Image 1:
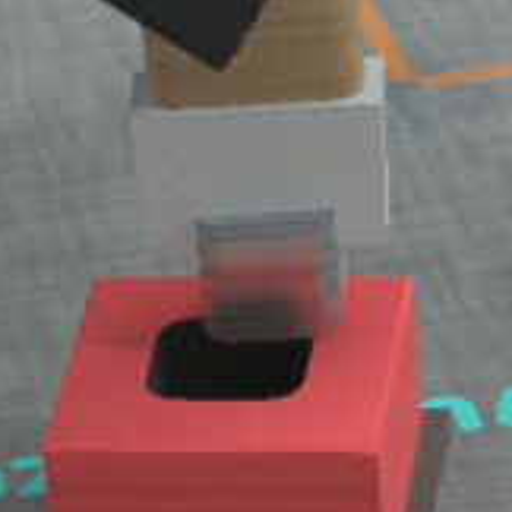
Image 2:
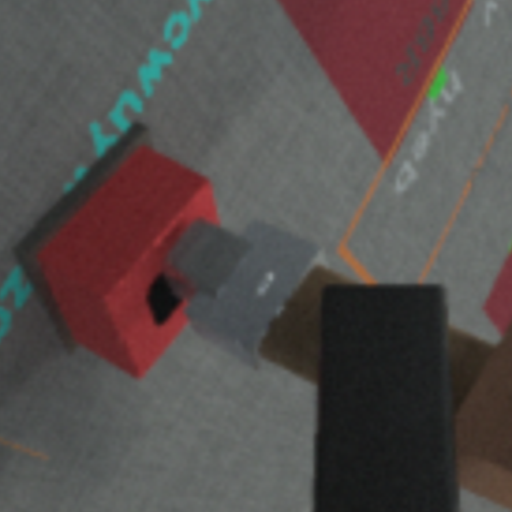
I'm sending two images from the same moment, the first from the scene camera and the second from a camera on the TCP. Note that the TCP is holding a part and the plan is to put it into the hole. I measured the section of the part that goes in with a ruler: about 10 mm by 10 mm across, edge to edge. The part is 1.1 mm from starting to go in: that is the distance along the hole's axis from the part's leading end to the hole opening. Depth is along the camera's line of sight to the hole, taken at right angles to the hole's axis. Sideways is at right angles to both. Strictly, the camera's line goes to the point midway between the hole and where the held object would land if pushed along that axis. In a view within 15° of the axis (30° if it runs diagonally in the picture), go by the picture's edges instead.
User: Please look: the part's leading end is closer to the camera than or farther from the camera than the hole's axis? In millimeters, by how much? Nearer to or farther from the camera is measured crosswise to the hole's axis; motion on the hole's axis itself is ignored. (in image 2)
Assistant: 3.7 mm closer
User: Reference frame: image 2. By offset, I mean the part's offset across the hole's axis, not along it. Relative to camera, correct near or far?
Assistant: Far
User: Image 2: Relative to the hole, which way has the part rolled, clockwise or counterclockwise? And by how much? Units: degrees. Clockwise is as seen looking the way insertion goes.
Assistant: 6 deg counterclockwise
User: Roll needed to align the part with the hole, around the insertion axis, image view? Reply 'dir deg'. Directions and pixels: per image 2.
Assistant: cw 6
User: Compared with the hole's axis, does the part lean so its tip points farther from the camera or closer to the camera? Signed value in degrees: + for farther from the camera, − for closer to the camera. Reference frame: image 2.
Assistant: 1
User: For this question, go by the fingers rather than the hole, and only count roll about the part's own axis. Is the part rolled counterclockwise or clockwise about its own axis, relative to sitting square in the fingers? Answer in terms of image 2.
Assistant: counterclockwise
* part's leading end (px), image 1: [275, 307]
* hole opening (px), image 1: [230, 358]
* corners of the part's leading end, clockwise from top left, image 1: [211, 278], [342, 271], [341, 336], [206, 343]
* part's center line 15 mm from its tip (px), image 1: [259, 118]
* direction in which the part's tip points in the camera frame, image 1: [0.10, 0.83, 0.54]
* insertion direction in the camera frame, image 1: [0.10, 0.82, 0.56]
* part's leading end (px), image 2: [186, 255]
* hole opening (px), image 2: [174, 284]
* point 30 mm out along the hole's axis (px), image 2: [358, 381]
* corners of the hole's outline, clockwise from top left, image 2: [192, 234], [204, 277], [157, 332], [143, 291]
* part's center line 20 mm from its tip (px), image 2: [307, 318]
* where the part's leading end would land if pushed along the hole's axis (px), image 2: [180, 251]
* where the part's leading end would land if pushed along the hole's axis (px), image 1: [276, 320]
